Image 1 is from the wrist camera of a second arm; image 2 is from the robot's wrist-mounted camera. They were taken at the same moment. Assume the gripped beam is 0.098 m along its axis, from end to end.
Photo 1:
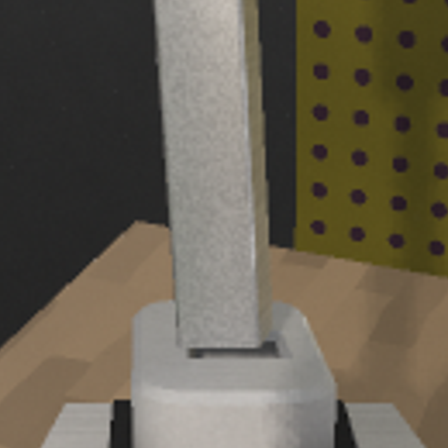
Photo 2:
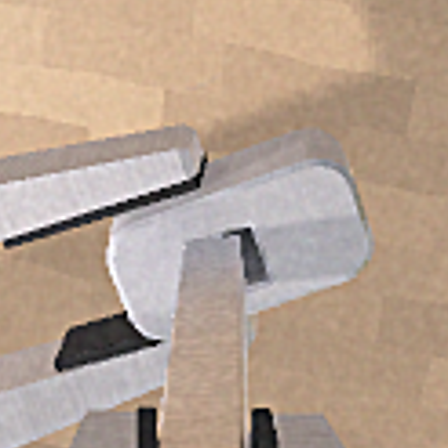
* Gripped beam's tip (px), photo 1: x=226, y=336
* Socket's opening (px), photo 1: x=236, y=344
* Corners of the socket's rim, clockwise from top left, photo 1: x=192, y=333, x=275, y=333, x=283, y=355, x=196, y=356
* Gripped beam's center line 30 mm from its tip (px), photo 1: x=211, y=81
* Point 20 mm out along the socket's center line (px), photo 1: x=238, y=180
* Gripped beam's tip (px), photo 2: x=214, y=265
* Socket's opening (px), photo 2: x=231, y=264
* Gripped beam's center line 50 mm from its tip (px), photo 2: x=209, y=358
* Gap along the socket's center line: 1.8 mm
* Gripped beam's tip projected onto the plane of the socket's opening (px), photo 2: x=214, y=262
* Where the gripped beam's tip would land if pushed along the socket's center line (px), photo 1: x=226, y=350
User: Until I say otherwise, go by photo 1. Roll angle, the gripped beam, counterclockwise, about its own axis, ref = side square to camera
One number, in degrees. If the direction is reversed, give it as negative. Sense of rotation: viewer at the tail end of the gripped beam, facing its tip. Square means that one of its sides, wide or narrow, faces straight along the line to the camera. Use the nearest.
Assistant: -12
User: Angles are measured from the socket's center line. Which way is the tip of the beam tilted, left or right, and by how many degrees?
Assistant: Right, 4 degrees
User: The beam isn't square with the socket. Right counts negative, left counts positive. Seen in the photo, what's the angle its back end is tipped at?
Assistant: 4°
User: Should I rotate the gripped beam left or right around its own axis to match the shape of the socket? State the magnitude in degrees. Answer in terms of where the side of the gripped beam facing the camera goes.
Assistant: Right, 15°
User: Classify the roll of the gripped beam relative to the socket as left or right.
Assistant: Left
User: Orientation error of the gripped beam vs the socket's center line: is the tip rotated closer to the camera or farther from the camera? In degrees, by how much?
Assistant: 0°
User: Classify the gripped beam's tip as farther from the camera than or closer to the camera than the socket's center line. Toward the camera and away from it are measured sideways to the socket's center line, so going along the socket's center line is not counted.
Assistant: Closer
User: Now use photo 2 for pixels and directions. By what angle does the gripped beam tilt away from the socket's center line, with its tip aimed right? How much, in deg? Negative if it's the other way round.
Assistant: 1
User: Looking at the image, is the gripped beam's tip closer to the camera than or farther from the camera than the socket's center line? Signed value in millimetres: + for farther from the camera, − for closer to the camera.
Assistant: -0.6
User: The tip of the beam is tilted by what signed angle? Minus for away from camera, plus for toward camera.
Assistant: -4°
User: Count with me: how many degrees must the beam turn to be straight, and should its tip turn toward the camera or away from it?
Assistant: 4 degrees, toward the camera.
